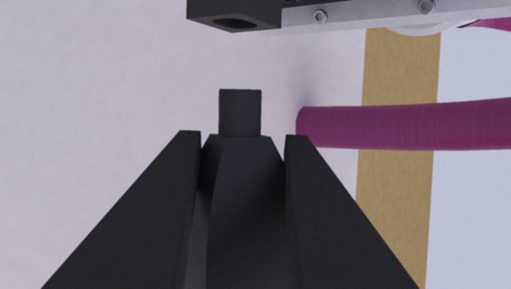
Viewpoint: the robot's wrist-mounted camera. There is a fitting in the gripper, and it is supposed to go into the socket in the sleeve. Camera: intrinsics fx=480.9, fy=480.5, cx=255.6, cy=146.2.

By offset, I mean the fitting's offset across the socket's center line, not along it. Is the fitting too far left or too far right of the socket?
right
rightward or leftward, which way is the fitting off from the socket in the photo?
rightward
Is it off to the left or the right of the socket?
right
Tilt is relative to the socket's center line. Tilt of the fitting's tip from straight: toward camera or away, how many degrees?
Toward, 4°
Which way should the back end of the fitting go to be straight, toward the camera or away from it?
Toward the camera, by 4°.
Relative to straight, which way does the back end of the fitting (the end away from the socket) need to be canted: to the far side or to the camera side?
Camera side
